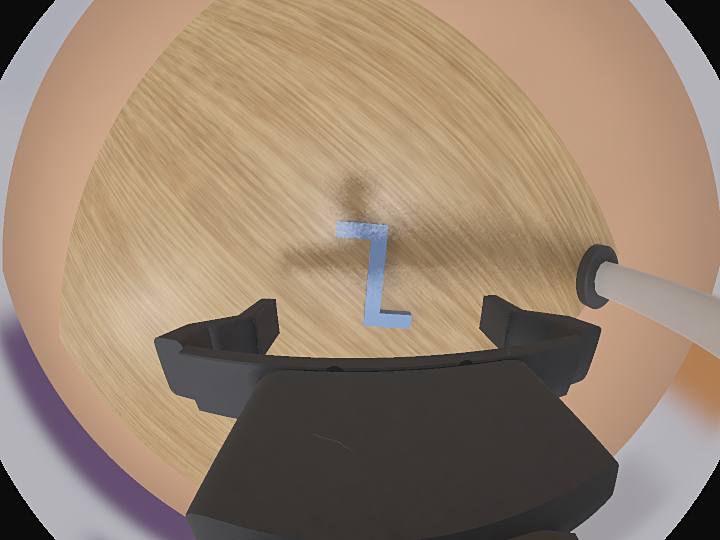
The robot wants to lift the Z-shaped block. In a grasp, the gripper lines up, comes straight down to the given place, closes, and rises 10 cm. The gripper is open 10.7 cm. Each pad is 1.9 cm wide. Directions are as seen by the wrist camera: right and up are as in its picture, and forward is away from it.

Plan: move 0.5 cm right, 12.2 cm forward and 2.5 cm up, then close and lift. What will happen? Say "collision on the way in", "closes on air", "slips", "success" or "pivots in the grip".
success

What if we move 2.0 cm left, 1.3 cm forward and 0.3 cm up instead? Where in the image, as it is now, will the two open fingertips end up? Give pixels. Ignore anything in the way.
(253, 306) and (440, 305)

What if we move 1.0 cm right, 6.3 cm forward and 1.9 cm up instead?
(316, 276) and (456, 274)

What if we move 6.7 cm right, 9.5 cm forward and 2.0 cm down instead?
(388, 319) and (495, 314)

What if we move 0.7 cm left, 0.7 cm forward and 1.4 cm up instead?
(269, 288) and (465, 286)
